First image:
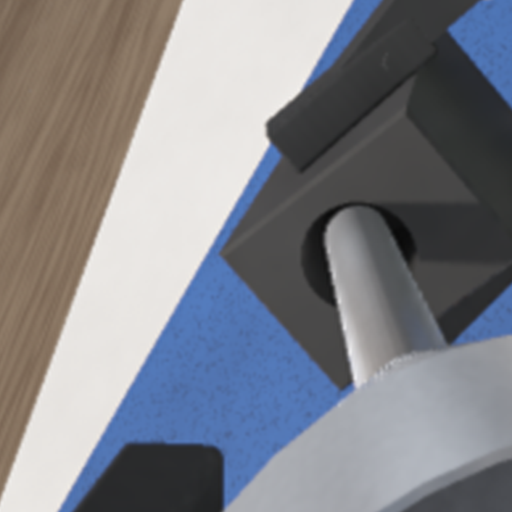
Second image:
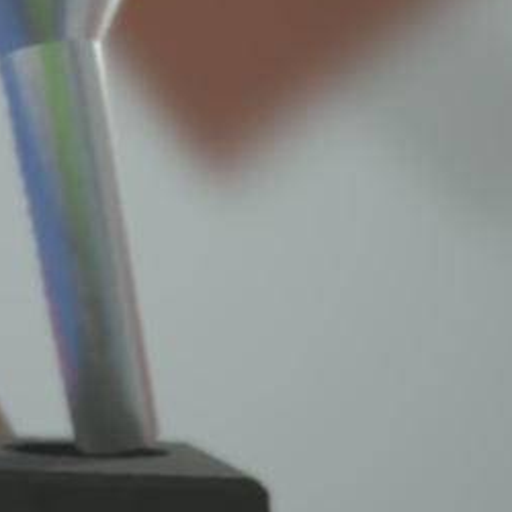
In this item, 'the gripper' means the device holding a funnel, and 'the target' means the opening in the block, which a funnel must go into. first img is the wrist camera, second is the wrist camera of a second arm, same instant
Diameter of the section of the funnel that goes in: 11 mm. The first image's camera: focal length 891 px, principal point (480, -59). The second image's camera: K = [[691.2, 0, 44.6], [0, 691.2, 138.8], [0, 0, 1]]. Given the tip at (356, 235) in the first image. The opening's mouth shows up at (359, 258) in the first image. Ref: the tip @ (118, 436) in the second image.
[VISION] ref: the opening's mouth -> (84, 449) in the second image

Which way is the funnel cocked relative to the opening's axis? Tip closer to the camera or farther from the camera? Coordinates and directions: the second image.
Farther

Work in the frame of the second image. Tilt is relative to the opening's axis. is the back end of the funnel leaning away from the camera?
no

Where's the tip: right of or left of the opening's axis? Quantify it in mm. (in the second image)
Right, 3 mm

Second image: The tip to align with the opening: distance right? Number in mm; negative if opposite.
-3

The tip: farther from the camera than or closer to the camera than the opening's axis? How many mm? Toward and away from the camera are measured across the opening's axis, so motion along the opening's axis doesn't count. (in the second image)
Closer, 2 mm

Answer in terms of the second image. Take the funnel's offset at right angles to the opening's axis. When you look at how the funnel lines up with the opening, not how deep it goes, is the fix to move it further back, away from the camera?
Yes

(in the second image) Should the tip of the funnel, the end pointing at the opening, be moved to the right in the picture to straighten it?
No
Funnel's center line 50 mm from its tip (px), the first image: (441, 477)
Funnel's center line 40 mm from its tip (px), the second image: (46, 44)
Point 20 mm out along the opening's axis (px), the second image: (85, 252)
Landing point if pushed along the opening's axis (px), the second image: (118, 452)
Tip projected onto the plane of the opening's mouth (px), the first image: (357, 230)

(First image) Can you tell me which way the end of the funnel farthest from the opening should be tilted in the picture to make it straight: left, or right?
Left

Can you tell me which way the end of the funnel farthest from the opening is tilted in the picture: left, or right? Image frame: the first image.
Right
